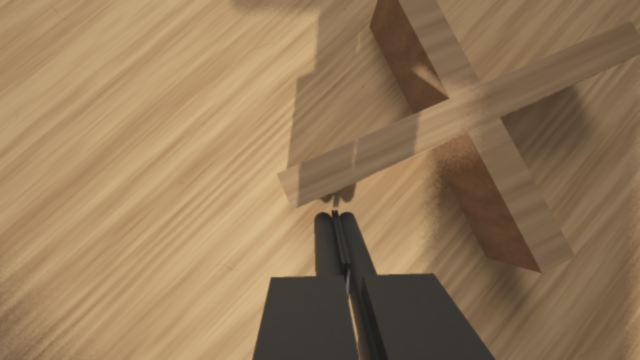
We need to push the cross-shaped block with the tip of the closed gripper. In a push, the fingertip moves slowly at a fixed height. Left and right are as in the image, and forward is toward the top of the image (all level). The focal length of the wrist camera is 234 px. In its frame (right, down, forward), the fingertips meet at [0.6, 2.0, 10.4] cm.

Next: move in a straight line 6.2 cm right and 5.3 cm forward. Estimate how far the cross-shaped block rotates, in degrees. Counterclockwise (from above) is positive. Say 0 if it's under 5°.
0

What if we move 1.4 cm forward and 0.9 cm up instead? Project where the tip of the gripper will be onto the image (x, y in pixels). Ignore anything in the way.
[335, 192]
